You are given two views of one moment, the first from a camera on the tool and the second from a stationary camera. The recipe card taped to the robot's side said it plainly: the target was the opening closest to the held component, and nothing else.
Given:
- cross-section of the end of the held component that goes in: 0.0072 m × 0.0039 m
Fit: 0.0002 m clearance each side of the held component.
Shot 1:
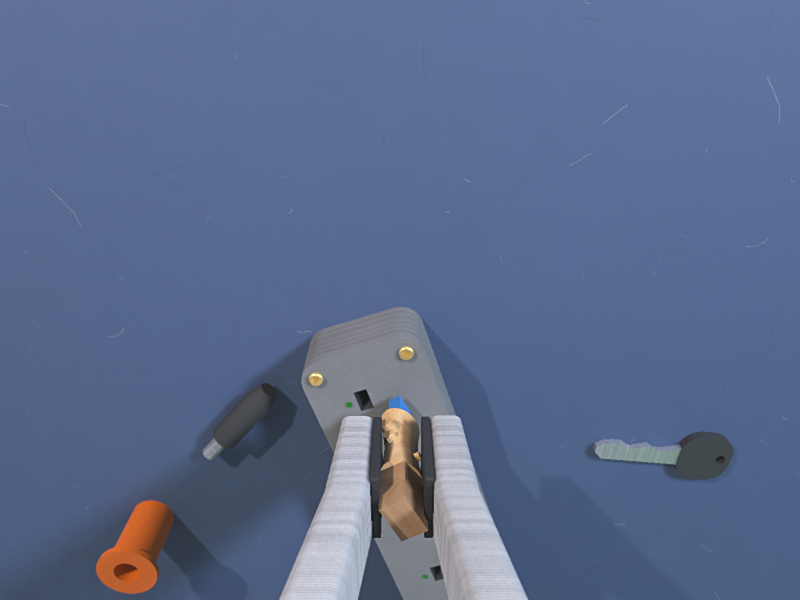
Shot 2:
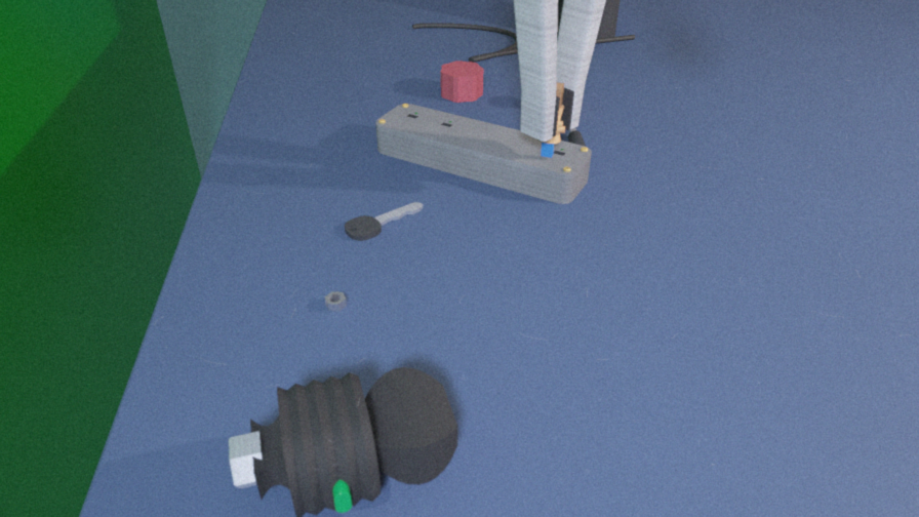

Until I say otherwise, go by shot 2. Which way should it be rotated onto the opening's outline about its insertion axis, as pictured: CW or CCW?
CW
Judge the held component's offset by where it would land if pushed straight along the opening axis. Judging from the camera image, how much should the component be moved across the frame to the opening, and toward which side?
7.6 mm toward the right
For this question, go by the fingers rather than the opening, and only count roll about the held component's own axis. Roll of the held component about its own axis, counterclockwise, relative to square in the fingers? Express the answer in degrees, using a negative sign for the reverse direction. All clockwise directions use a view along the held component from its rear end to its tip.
28
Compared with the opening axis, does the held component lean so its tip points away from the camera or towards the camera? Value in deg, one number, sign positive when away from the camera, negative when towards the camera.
1
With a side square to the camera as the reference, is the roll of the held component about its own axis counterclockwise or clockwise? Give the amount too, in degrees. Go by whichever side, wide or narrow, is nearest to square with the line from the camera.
Unclear from this view: somewhere between 36 deg clockwise and 6 deg counterclockwise. I'd look again from closer, or from another side.
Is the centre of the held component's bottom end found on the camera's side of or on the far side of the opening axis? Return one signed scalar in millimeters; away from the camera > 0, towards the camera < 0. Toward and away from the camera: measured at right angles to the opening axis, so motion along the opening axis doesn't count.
-8.7
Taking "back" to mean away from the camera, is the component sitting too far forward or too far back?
too far forward
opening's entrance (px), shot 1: [363, 400]
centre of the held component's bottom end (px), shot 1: [399, 405]
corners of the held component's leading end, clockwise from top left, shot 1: [388, 399], [399, 394], [410, 410], [399, 415]
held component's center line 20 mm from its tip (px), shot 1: [400, 446]
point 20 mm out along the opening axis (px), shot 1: [360, 440]
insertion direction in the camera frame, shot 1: [-0.01, -0.42, 0.91]
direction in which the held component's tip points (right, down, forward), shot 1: [-0.02, -0.42, 0.91]
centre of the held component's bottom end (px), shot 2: [546, 155]
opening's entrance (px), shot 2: [559, 152]
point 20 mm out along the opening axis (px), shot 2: [562, 124]
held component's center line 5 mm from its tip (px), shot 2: [547, 148]
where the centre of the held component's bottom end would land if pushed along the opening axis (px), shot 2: [546, 158]
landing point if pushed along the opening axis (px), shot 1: [399, 401]
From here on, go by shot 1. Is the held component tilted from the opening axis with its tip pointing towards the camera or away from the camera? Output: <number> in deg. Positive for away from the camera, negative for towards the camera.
0
